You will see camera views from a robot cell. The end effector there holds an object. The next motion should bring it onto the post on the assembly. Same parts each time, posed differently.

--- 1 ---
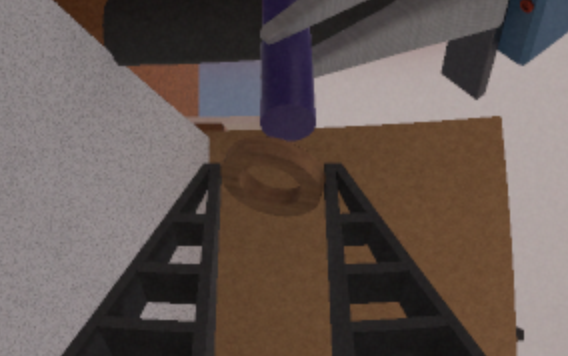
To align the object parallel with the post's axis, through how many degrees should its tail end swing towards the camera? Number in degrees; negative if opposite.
0
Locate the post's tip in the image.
[288, 123]

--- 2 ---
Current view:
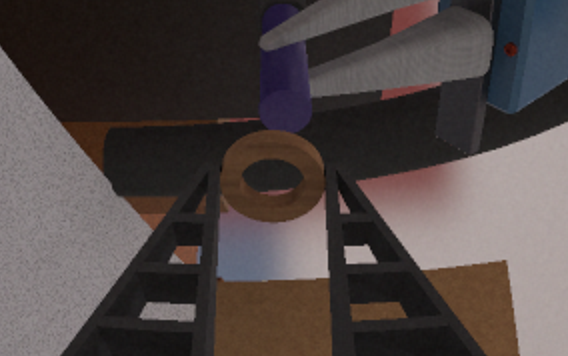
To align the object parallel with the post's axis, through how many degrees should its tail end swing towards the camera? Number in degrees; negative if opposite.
0
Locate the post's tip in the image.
[285, 112]

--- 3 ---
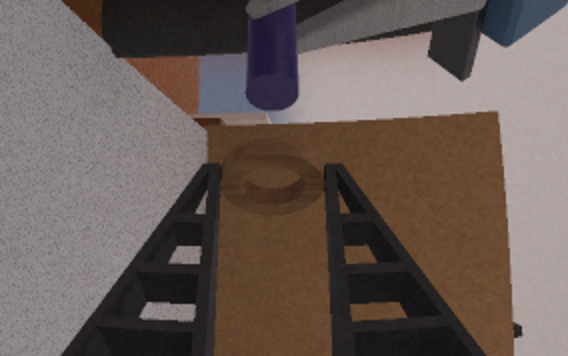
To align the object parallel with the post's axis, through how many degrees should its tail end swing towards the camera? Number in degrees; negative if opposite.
0
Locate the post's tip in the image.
[272, 93]

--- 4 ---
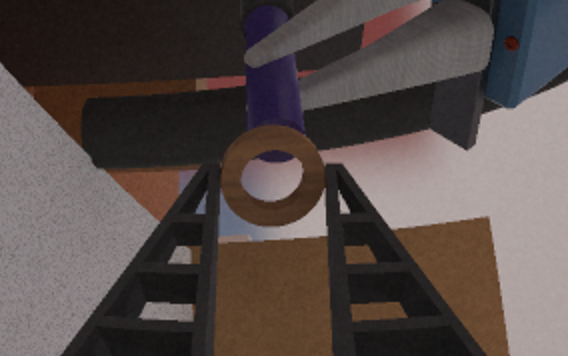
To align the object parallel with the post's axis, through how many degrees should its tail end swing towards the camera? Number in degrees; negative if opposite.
-20
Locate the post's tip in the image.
[276, 141]

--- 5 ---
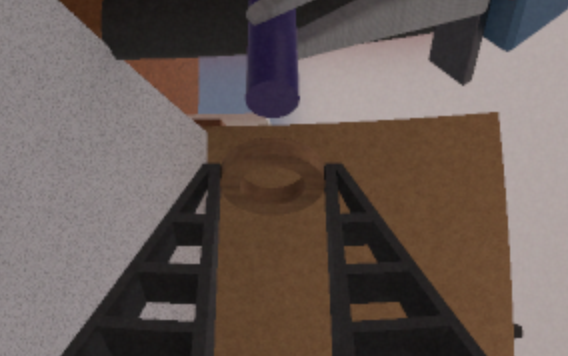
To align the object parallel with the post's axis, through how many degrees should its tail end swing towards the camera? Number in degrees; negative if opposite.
0
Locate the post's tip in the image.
[272, 100]

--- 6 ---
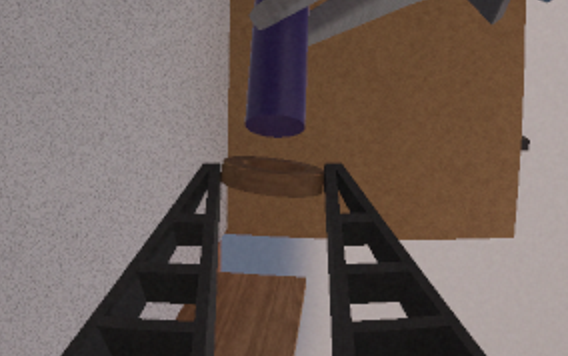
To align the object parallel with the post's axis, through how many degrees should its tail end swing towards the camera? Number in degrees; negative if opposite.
+28
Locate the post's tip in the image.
[275, 126]

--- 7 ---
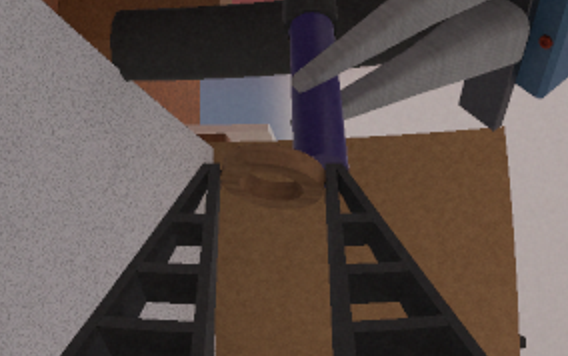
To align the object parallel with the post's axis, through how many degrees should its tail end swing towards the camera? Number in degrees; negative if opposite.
+11
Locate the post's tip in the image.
[321, 172]

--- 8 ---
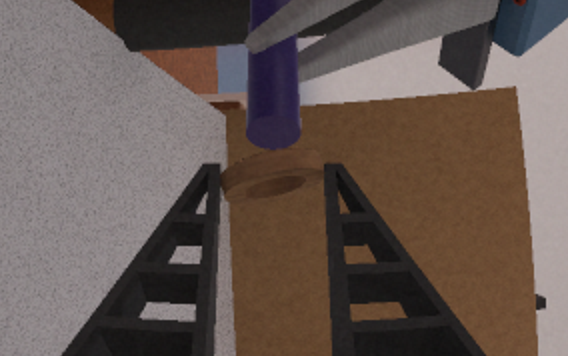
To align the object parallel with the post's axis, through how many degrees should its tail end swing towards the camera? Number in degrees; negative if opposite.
+17
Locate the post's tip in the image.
[273, 133]
